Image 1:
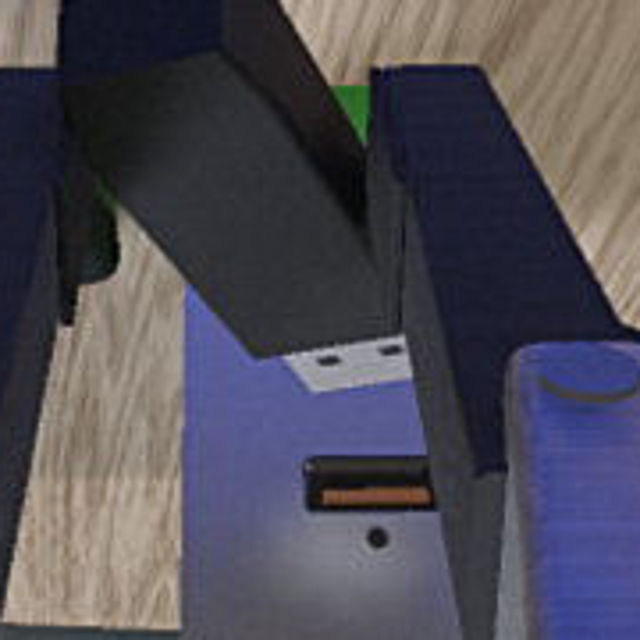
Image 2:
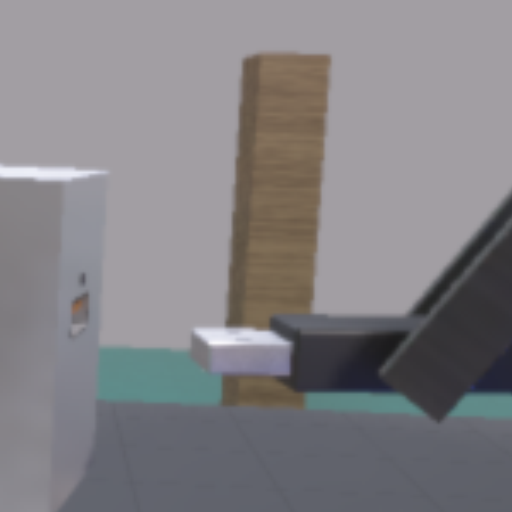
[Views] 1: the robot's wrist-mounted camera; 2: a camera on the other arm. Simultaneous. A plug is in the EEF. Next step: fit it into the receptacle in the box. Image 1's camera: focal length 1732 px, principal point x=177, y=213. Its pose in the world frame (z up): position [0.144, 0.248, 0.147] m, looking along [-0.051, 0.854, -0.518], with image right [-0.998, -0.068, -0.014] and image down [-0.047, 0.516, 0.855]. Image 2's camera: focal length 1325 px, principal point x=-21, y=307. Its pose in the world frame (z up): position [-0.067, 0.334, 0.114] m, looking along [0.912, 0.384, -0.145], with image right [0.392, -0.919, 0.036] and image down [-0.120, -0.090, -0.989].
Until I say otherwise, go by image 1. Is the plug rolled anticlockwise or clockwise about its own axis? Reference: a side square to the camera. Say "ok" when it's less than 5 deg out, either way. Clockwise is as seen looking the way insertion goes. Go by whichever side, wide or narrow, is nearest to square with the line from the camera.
Clockwise

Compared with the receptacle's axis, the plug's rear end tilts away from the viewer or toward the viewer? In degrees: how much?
3 deg toward

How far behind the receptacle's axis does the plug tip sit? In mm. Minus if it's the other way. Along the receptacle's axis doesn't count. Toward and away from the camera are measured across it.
4.0

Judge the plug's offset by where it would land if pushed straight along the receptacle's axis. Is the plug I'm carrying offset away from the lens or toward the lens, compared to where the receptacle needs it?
It's offset away from the lens.

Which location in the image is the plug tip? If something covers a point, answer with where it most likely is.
x=379, y=359

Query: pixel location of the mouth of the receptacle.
x=375, y=484

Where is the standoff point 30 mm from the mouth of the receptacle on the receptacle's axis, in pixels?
x=386, y=334

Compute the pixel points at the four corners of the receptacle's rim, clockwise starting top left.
x=306, y=459, x=441, y=457, x=445, y=508, x=307, y=510

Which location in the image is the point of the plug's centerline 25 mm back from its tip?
x=280, y=220

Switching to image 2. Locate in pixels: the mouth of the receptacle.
x=80, y=314

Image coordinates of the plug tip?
x=198, y=350

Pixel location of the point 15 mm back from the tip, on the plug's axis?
x=300, y=352

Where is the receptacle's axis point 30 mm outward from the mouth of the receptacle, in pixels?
x=287, y=330

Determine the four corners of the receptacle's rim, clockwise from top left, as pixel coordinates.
x=72, y=303, x=88, y=292, x=87, y=325, x=70, y=337

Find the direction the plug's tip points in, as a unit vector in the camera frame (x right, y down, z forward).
[-1.00, -0.02, -0.06]

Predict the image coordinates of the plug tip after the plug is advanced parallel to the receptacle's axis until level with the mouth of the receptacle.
x=78, y=341

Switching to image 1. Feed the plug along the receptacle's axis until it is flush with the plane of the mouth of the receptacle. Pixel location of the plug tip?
x=373, y=443

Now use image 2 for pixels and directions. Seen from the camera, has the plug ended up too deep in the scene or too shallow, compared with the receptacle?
Too deep

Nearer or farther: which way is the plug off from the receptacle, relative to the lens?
Farther

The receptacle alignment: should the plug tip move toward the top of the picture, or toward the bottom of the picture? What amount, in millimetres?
4.0 mm up

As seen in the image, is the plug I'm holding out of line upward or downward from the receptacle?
downward
